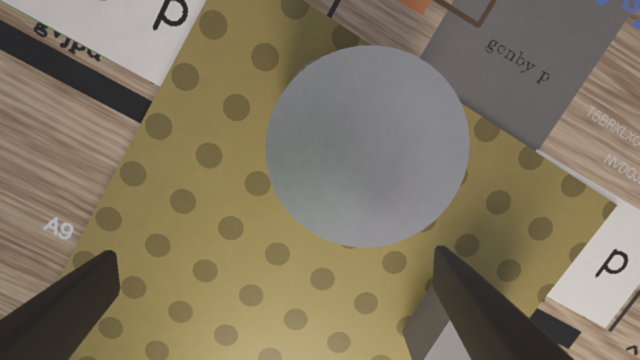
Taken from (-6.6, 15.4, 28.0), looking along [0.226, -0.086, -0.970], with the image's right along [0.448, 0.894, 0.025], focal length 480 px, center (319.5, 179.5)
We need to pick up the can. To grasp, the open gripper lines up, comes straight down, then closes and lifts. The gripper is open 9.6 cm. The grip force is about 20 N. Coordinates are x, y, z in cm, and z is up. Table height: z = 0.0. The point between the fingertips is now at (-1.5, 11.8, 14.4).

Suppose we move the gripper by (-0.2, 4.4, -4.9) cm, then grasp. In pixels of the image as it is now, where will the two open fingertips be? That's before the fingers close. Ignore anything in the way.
(260, 166) and (502, 164)

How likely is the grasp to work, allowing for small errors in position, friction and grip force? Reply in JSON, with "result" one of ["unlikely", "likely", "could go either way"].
{"result": "likely"}
